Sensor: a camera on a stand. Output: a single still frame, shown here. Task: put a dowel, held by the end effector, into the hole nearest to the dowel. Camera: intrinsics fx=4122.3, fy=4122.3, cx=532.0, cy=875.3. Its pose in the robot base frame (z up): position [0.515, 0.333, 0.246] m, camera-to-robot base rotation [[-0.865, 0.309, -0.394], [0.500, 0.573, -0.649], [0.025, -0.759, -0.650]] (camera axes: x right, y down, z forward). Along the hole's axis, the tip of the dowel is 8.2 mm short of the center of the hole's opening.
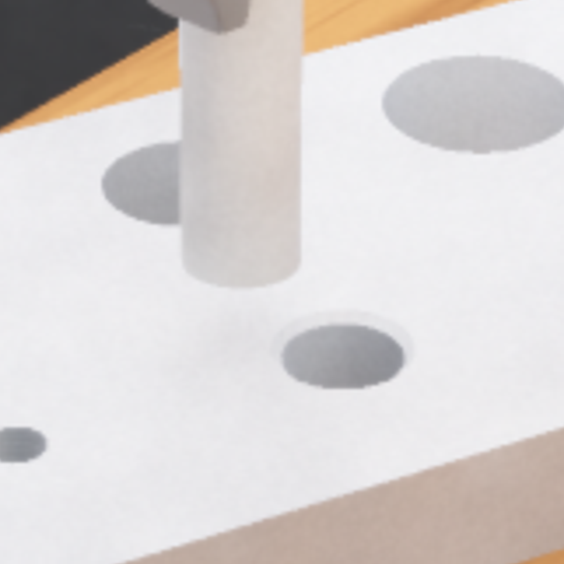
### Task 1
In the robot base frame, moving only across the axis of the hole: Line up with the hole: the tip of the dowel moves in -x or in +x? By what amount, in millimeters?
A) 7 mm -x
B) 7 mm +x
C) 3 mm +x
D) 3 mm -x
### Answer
A
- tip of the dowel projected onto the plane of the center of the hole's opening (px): [242, 331]
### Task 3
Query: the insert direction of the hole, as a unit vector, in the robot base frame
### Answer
[0.00, 0.00, -1.00]
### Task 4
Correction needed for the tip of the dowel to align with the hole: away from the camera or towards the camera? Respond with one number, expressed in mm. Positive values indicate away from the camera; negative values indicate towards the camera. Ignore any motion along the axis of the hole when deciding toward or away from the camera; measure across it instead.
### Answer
-3
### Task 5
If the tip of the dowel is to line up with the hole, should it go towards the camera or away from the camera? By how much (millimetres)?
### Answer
3 mm towards
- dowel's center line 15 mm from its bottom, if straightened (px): [237, 130]
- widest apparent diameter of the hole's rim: 124 px
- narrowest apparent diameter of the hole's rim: 68 px
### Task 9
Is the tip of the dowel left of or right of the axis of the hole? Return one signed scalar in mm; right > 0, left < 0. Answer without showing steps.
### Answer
-10
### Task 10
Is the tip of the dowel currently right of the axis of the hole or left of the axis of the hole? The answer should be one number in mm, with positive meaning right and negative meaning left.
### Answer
-10
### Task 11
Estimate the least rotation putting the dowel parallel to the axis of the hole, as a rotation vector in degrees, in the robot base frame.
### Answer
[-5, 4, 0]
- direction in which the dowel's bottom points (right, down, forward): [-0.04, 0.82, 0.57]
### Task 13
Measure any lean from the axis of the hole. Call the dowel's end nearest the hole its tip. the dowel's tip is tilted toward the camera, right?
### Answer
yes
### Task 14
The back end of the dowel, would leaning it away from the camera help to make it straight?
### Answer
No
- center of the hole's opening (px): [343, 349]
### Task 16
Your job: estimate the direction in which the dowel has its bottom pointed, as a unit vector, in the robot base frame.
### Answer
[0.06, 0.08, -0.99]
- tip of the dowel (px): [240, 261]
